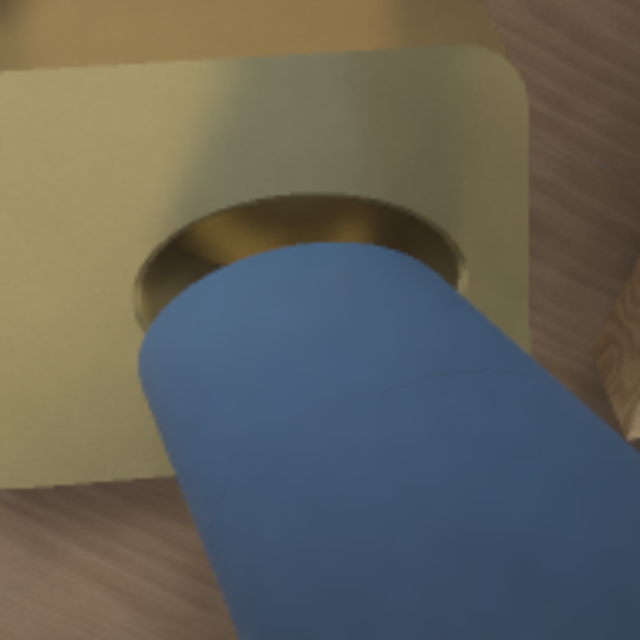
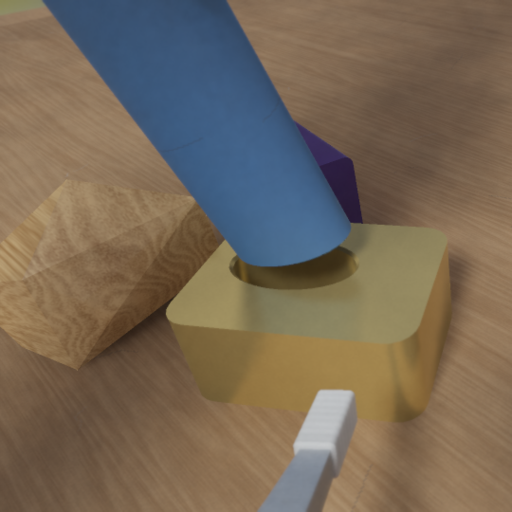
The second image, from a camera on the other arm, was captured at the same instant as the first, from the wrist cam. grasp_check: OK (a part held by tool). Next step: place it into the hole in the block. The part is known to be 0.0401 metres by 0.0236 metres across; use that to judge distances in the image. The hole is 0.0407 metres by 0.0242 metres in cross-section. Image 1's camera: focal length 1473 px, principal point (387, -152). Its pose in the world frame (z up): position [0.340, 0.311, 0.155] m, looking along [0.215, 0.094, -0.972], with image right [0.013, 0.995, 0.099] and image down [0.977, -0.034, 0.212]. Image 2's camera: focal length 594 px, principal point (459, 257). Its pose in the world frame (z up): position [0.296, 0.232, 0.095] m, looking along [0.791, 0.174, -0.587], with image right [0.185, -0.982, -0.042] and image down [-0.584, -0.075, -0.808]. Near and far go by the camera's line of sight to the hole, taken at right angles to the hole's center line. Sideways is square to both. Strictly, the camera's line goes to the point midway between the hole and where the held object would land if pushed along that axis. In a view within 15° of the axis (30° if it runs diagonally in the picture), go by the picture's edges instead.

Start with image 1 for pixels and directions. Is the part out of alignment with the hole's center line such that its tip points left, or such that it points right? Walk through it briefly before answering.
Tip at (299, 337)
50 mm back along its center line: (435, 524)
If it were straight, that would be at (322, 635)
The difference has a component of 121.7 px right
At about 11.12 px/mm, that's 121.7 / 11.12 = 10.9 mm
Its rear end leans asin(10.9 / 50) = 13° that way, so its tip points left
Final answer: left

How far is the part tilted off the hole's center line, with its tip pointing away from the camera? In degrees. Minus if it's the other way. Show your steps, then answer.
Tip at (299, 337)
50 mm back along its center line: (435, 524)
If it were straight, that would be at (322, 635)
The difference has a component of 81.4 px towards the camera
At about 9.63 px/mm, that's 81.4 / 9.63 = 8.5 mm
Its rear end leans asin(8.5 / 50) = 10° that way, so its tip points away from the camera
Final answer: 10

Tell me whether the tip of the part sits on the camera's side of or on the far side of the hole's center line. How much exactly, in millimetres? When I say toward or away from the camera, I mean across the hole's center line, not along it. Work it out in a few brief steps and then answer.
Image 1: tip at (299, 337), hole at (301, 289)
Image 2: tip at (294, 241), hole at (294, 263)
Let g be the gap along the axis, d the offset away from image 1's camera, and s the offset to the right in image 1
s ≈ -0.8 mm
In image 1 it looks 5.6 mm out along the axis: 0.48 g + 0.87 d = 5.6
In image 2 it looks 6.7 mm out along the axis: 0.83 g + 0.49 d + 0.27 s = 6.7
Solving: g = 6.7 mm, d = 2.7 mm
Final answer: 2.7 mm to the far side
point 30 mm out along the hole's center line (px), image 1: (313, 430)
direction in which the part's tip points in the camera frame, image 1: [-0.30, -0.02, 0.95]
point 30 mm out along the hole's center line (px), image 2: (272, 179)
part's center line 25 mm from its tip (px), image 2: (254, 179)
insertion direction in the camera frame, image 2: [0.04, 0.81, 0.59]
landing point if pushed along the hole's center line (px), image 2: (299, 258)
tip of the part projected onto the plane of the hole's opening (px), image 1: (297, 308)
